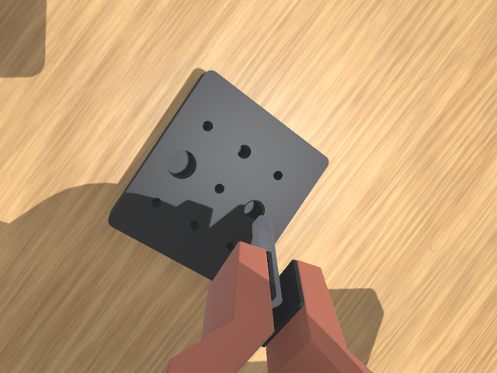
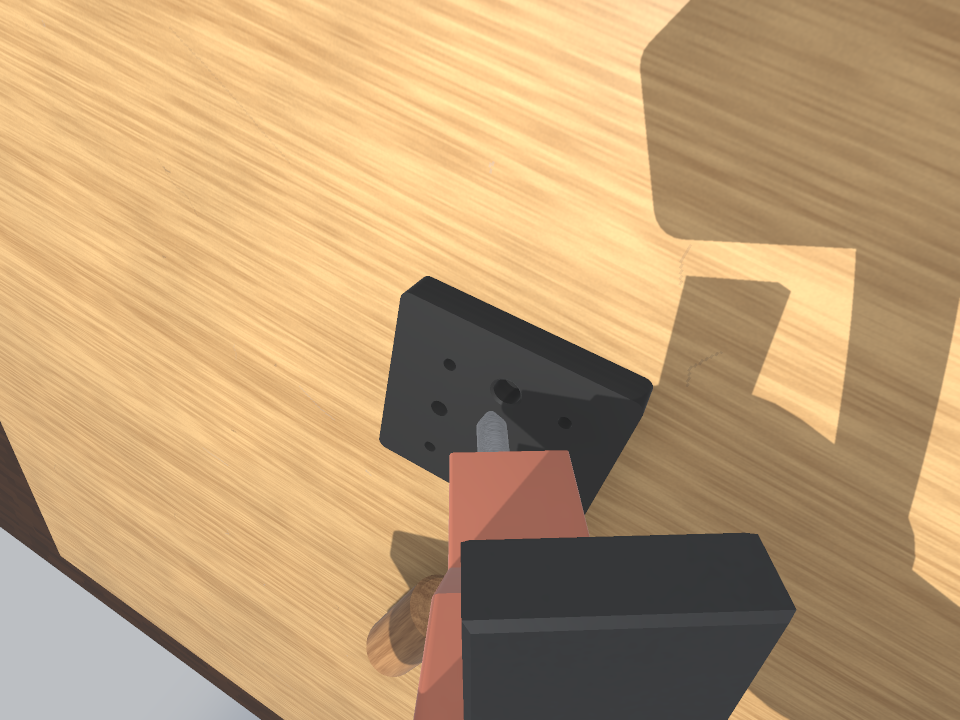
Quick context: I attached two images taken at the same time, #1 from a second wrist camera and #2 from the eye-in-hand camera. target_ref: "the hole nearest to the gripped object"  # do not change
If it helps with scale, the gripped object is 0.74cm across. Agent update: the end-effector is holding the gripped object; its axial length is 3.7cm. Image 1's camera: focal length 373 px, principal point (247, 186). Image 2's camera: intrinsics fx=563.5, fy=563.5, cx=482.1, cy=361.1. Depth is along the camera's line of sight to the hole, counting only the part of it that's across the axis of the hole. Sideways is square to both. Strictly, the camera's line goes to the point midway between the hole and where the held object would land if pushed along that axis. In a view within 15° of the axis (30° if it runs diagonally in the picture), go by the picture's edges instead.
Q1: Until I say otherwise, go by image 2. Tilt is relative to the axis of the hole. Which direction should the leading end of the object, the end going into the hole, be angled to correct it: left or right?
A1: right
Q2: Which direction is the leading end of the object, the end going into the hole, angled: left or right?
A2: left
